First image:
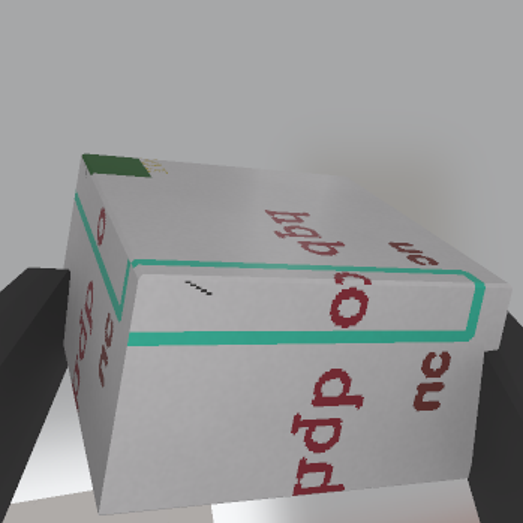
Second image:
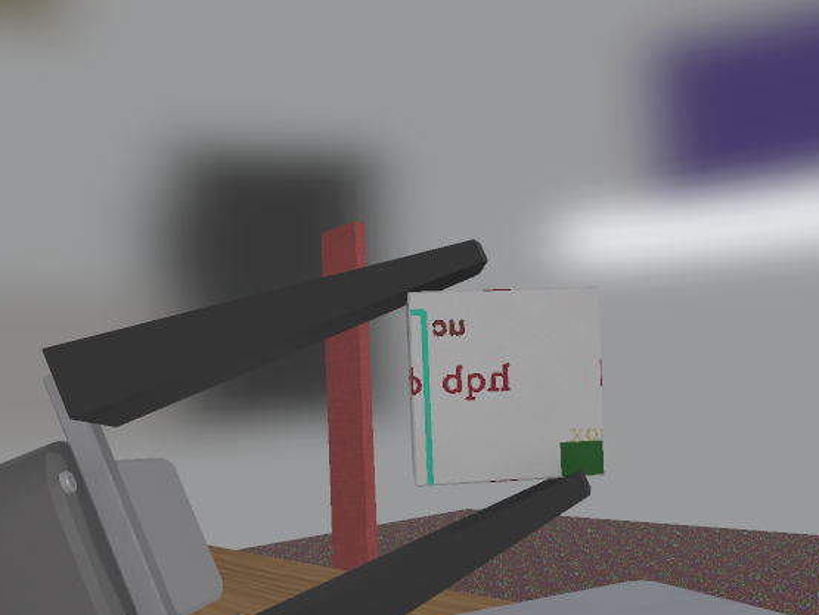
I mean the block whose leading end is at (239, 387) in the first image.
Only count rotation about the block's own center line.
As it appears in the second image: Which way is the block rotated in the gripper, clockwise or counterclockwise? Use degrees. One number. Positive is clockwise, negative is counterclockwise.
21
